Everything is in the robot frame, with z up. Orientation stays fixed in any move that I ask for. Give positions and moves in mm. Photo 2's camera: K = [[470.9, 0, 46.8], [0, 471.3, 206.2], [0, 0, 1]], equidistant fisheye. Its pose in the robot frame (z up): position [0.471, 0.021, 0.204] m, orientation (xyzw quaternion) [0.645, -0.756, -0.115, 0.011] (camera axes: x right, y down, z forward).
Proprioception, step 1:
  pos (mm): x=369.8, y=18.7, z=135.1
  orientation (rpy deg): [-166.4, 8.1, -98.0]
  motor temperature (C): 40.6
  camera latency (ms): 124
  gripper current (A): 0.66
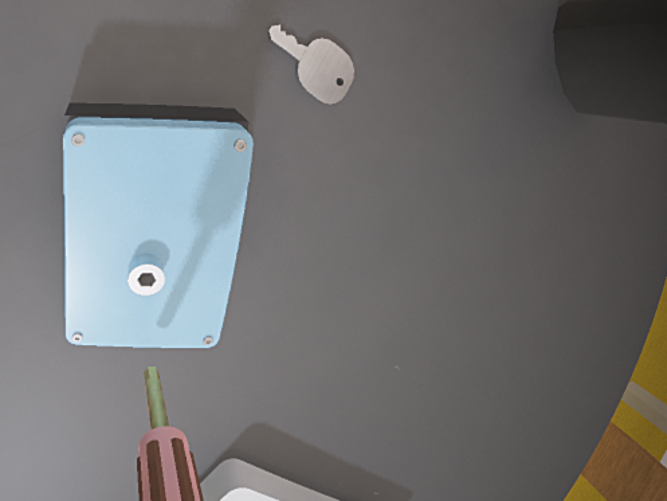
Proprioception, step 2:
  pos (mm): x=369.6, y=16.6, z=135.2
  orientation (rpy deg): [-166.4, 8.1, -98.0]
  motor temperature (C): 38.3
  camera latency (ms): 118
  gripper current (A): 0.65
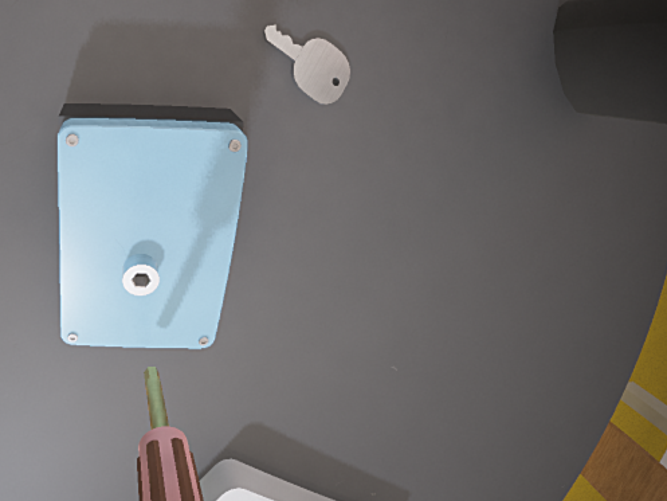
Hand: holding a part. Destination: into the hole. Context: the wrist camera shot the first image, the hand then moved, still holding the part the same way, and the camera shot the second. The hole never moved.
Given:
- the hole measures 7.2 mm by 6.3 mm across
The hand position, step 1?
x=369.8, y=18.7, z=135.1
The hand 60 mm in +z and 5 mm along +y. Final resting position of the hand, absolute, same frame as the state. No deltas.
x=369.6, y=21.6, z=195.2
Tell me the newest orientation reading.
[-166.4, 8.1, -98.0]
